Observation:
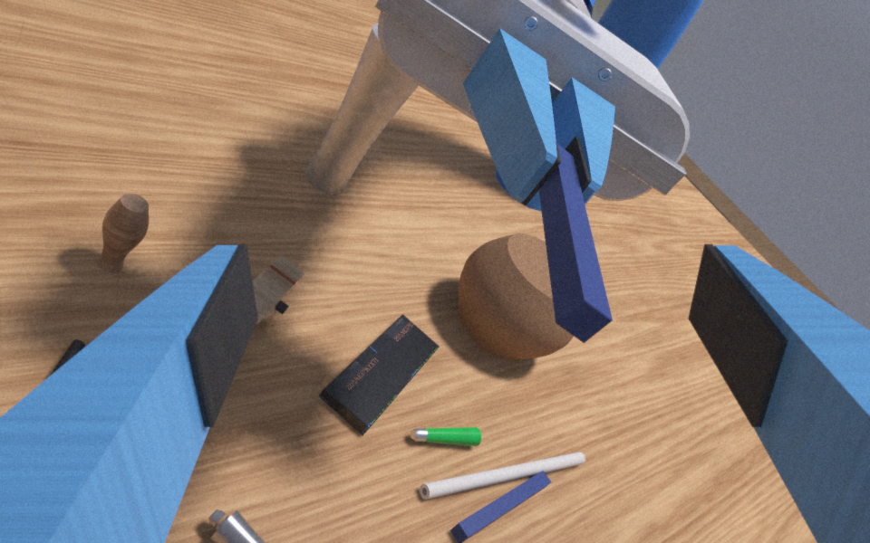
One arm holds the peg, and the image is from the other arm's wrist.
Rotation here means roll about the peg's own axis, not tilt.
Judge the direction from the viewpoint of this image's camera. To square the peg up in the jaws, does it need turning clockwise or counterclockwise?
counterclockwise

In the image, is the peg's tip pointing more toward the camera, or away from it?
toward

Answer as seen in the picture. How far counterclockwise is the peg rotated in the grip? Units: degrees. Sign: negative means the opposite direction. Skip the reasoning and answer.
-6
